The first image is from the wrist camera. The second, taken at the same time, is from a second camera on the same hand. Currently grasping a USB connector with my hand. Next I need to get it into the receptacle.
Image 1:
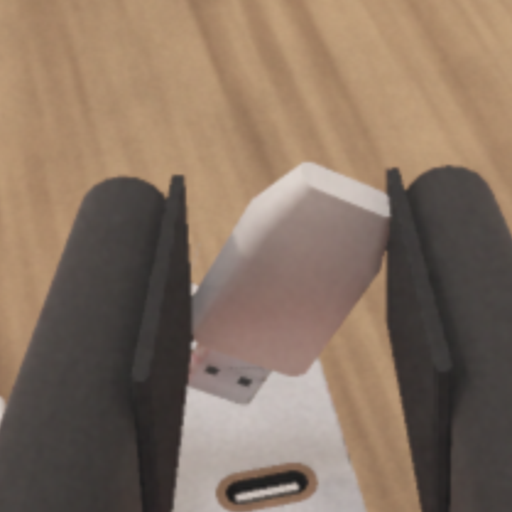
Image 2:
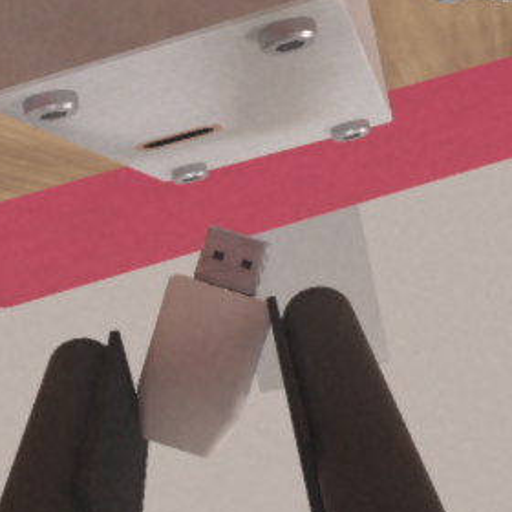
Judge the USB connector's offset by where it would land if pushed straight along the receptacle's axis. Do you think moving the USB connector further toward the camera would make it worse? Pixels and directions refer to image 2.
No
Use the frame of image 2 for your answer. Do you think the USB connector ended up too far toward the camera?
No
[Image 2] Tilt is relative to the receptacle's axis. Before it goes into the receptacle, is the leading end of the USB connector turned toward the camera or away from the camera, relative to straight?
toward
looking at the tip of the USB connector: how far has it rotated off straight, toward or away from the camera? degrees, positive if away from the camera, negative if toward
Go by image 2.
-7°
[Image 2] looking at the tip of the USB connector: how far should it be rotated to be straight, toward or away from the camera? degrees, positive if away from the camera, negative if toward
+7°
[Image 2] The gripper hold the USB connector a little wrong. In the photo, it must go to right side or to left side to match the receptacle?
Left side
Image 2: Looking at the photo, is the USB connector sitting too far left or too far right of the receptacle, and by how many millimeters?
Too far right, 5 mm
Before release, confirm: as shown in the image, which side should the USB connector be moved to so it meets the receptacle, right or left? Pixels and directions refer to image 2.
Left
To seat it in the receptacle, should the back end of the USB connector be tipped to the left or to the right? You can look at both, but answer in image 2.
right
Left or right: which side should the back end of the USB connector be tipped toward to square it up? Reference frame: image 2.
Right
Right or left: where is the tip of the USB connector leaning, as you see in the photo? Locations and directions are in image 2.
right
